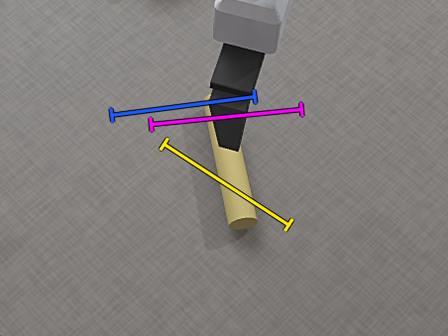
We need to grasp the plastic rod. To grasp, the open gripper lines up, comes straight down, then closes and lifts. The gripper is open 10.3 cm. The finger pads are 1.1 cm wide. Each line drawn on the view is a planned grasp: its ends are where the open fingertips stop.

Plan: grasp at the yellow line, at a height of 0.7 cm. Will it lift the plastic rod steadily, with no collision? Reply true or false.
true
